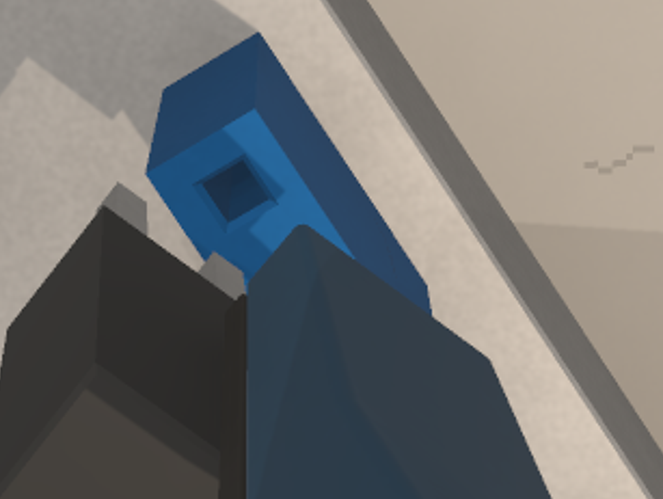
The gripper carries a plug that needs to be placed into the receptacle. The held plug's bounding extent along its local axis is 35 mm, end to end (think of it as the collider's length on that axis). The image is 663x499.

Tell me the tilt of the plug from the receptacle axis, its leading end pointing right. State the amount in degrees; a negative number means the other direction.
-5

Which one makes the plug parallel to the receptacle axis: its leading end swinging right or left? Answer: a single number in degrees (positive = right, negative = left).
+5
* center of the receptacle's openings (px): [296, 286]
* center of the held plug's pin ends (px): [217, 275]
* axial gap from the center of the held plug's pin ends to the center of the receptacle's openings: 5.7 mm

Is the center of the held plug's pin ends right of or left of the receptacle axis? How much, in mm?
left, 5.5 mm

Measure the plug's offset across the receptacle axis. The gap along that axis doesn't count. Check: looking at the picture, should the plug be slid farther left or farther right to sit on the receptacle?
Farther right
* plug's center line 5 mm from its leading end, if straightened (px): [213, 312]
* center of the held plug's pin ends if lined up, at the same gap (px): [297, 326]
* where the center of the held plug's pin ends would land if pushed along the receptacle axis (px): [220, 237]

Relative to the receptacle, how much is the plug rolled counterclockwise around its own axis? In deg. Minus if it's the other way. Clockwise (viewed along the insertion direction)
+20

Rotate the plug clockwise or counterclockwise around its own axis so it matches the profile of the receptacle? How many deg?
clockwise, 20°

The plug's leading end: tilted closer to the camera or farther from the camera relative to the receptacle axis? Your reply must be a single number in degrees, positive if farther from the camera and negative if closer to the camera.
+3

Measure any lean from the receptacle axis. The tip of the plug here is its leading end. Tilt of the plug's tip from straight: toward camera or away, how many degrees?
Away, 3°

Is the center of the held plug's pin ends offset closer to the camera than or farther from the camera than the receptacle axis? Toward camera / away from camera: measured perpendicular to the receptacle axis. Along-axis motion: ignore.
closer

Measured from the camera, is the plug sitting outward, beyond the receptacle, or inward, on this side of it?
Inward
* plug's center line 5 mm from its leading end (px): [221, 308]
